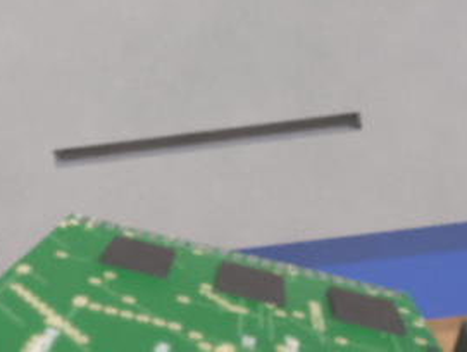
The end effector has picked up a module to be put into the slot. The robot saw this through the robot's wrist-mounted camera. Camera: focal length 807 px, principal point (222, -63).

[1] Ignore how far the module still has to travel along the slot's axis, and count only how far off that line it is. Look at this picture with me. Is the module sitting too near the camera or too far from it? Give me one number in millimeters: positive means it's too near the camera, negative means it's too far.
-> -9 mm
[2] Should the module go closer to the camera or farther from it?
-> Closer
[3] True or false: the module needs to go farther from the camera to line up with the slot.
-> False
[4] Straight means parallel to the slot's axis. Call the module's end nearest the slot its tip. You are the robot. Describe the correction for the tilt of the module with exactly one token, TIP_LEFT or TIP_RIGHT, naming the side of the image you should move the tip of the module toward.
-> TIP_LEFT
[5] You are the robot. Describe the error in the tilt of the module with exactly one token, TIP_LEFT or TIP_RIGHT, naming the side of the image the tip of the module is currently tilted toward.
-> TIP_RIGHT
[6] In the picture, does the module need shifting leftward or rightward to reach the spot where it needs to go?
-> It needs shifting leftward.
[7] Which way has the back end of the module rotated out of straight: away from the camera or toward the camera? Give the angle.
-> Toward the camera, 17.5°
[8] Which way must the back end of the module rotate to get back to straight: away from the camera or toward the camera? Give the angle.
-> Away from the camera, 17.5°
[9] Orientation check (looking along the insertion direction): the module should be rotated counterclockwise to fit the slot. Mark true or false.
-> True
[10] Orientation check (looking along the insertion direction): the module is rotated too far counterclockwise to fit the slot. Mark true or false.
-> False
